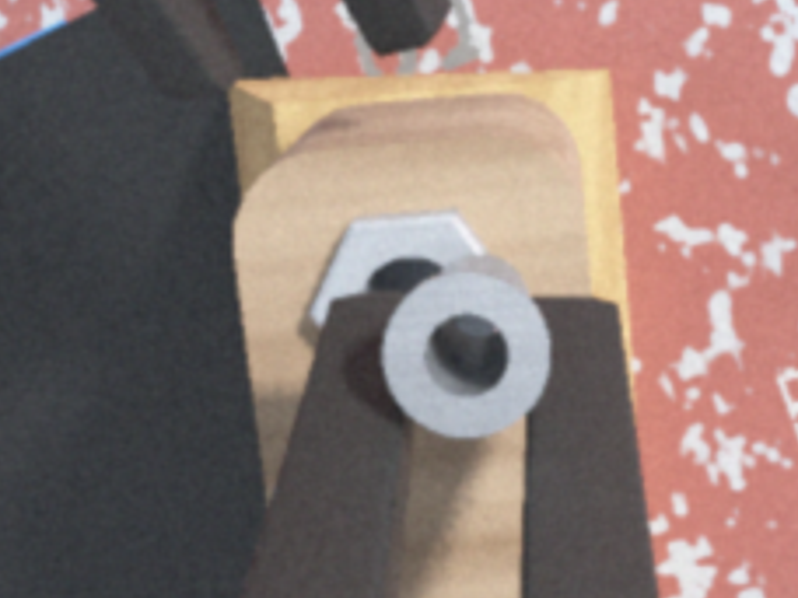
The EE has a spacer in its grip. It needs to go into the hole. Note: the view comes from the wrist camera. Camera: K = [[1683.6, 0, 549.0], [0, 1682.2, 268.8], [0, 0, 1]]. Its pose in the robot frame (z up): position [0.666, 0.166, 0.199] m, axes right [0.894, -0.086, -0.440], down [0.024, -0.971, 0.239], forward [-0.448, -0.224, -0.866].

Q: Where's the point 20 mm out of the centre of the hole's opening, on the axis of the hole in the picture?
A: [387, 378]
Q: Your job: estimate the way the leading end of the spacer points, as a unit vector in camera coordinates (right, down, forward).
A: [-0.01, -0.11, 0.99]
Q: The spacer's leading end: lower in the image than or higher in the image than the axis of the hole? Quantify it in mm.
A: Higher, 1 mm
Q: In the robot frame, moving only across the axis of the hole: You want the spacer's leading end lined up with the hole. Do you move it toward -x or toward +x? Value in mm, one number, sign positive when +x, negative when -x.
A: -5
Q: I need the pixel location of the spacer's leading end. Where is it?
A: [479, 302]
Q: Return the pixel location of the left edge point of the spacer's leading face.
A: [430, 302]
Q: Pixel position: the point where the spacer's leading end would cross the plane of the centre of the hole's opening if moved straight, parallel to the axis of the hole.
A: [481, 296]
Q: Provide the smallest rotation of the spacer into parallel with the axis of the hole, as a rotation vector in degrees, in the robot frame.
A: [6, -1, -3]
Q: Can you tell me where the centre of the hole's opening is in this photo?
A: [411, 307]
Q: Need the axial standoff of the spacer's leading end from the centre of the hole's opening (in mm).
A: 2 mm
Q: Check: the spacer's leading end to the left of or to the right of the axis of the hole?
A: Right
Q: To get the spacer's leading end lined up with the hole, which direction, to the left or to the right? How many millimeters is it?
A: Left, 6 mm
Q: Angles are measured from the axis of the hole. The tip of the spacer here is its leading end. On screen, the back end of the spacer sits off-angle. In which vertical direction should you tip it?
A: Down
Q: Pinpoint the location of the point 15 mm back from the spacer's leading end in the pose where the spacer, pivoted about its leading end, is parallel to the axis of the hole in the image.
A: [470, 353]
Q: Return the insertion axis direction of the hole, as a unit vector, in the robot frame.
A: [-0.44, 0.00, -0.90]
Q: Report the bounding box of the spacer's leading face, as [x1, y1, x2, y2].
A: [430, 253, 529, 351]
